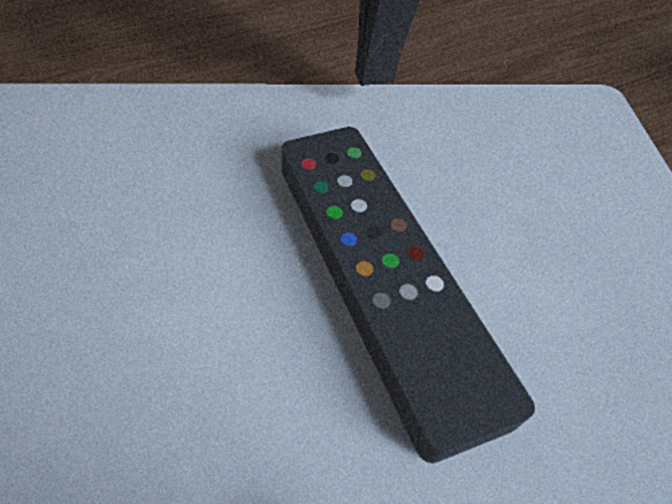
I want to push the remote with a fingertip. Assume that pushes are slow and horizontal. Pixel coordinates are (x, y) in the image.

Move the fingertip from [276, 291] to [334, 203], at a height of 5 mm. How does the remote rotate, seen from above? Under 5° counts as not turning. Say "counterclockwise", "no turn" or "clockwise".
clockwise
